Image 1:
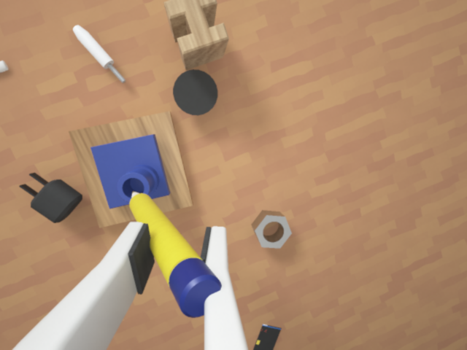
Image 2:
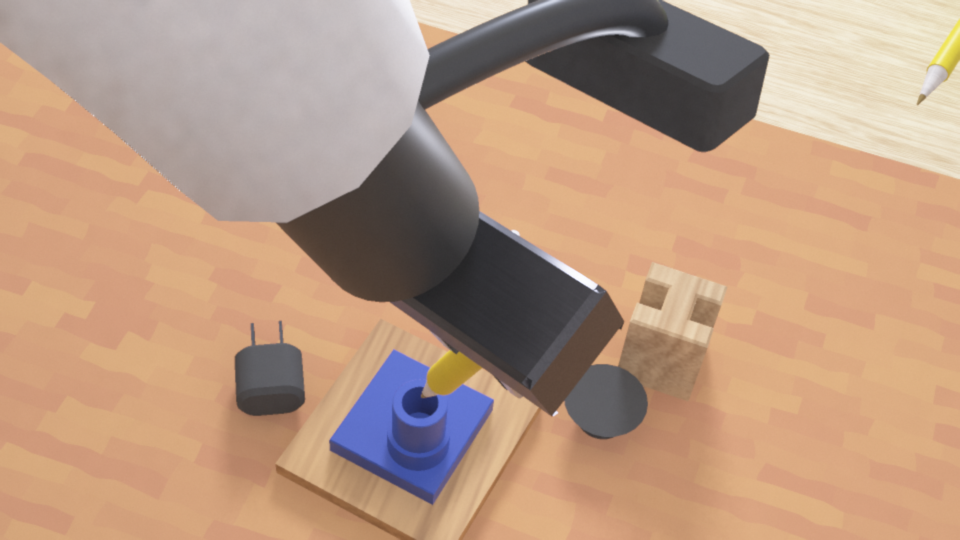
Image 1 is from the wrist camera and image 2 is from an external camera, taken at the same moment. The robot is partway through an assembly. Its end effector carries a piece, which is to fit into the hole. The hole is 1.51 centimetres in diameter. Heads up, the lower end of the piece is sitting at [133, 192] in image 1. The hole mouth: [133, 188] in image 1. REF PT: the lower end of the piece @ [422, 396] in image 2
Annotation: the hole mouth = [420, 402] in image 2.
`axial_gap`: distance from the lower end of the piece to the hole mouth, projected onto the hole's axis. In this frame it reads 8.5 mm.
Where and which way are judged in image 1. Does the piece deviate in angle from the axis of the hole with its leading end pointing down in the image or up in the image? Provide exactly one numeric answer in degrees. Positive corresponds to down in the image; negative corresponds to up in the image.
-3
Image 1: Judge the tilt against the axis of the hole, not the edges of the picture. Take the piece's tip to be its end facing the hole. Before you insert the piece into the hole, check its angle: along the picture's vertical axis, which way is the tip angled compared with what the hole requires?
Up
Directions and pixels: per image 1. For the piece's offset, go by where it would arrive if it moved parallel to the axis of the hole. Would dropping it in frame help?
No
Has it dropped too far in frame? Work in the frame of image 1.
Yes
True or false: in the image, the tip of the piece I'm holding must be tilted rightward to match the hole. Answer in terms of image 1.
True
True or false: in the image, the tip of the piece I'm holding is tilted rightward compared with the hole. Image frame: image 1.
False
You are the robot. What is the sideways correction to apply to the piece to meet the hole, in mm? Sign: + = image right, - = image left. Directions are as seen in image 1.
-2 mm
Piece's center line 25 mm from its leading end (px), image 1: [139, 202]
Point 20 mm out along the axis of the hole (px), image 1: [125, 194]
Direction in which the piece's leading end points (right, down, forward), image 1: [-0.49, -0.18, 0.85]
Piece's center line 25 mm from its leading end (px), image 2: [439, 381]
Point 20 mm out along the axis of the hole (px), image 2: [421, 376]
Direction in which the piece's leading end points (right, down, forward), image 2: [-0.30, 0.31, 0.90]
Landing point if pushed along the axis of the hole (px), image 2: [421, 407]
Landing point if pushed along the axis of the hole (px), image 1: [136, 189]
